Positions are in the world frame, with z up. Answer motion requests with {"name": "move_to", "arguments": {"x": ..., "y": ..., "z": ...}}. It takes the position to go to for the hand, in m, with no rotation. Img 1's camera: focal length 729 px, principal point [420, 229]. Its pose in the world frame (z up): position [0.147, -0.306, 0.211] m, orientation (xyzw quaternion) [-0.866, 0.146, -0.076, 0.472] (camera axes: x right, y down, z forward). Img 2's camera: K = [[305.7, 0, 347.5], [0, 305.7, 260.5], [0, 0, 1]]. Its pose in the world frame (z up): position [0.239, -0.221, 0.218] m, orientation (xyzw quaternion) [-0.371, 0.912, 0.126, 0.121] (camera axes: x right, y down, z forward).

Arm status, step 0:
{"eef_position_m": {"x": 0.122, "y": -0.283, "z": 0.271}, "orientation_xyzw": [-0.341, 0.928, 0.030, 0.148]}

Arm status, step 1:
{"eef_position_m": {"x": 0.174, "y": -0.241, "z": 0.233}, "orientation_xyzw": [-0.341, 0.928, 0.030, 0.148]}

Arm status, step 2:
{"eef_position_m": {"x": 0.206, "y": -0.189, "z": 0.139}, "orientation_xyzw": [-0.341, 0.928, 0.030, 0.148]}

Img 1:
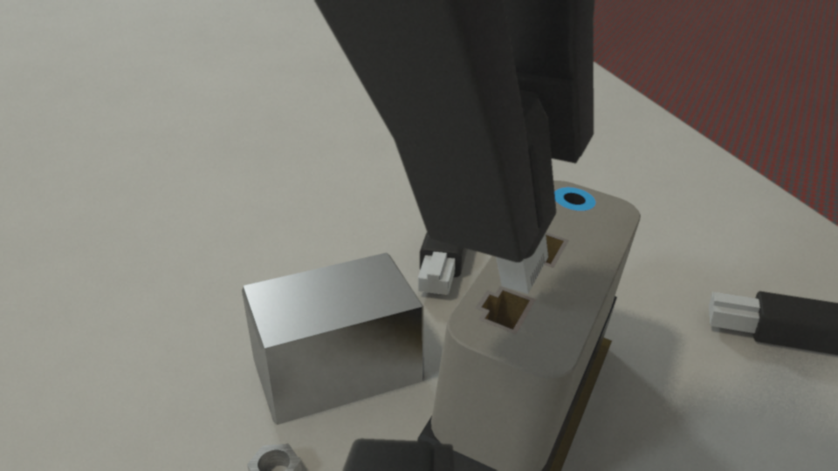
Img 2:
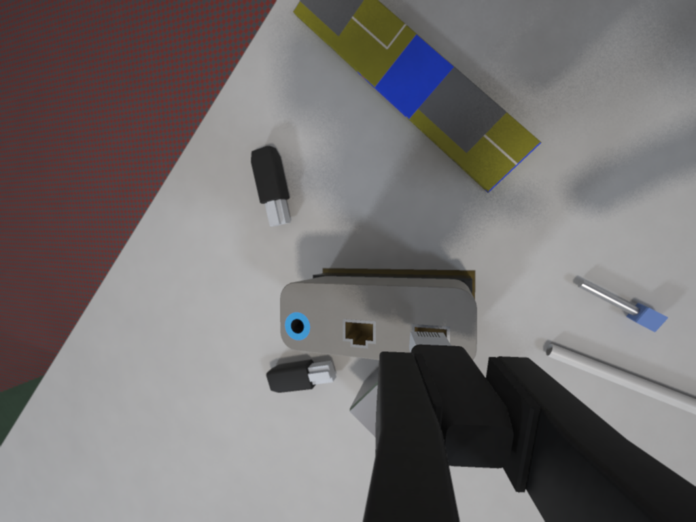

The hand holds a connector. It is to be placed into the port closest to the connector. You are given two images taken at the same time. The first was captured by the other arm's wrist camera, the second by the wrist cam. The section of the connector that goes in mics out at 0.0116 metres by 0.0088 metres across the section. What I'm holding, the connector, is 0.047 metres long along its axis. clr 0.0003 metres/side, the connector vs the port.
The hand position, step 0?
{"x": 0.122, "y": -0.283, "z": 0.271}
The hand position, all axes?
{"x": 0.206, "y": -0.189, "z": 0.139}
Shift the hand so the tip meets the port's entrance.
{"name": "move_to", "arguments": {"x": 0.203, "y": -0.187, "z": 0.127}}
